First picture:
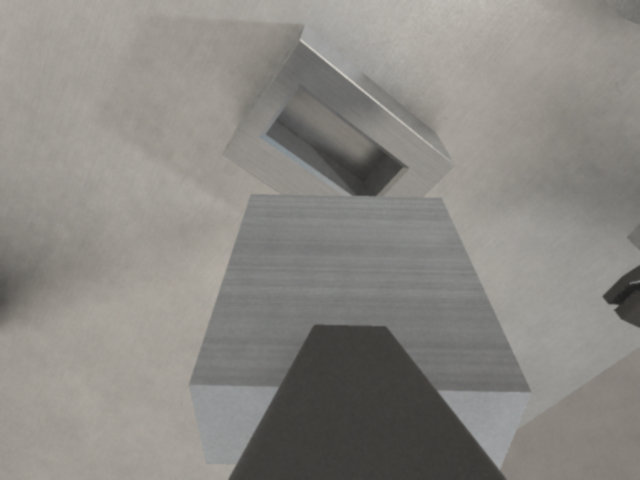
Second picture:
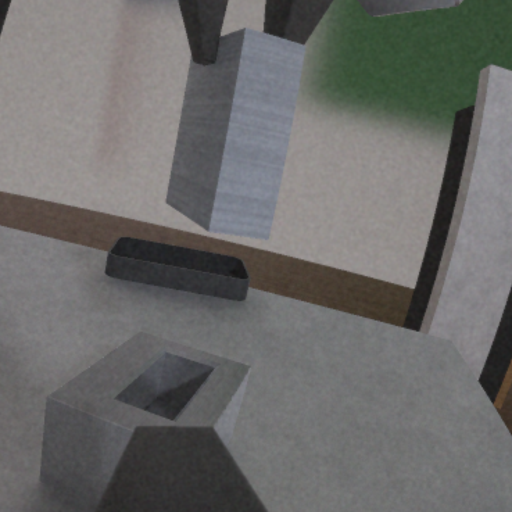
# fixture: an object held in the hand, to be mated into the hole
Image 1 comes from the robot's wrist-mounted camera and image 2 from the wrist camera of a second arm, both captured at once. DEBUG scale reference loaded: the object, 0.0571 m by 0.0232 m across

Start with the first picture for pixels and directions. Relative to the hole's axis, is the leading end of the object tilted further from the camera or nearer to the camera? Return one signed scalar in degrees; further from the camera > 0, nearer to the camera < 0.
0
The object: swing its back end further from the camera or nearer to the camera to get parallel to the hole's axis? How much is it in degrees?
0 degrees
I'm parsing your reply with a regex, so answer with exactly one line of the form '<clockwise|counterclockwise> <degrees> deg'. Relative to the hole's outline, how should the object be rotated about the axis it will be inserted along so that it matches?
clockwise 36 deg
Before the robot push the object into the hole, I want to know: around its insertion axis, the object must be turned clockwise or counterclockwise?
Clockwise
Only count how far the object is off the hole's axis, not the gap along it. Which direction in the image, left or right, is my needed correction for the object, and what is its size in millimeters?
Left, 1.9 mm
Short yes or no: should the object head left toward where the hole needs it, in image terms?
Yes
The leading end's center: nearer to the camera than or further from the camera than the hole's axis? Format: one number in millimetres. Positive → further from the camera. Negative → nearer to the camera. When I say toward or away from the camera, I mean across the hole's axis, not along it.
-3.3
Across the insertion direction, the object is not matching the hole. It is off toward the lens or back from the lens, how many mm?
Toward the lens, 3.3 mm.
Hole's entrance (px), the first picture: (335, 152)
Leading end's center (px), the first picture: (344, 228)
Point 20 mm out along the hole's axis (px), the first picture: (336, 170)
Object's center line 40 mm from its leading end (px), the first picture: (349, 316)
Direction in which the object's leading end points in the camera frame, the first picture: [0.02, -0.54, 0.84]
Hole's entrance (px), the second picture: (169, 378)
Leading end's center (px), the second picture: (211, 219)
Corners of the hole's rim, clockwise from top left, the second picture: (112, 395), (167, 348), (216, 364), (172, 417)
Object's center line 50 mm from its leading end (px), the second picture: (234, 94)
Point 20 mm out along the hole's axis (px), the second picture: (178, 337)
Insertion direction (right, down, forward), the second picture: [-0.16, 0.94, 0.29]
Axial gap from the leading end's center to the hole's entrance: 72.1 mm
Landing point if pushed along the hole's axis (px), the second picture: (178, 380)
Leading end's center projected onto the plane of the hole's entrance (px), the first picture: (339, 145)
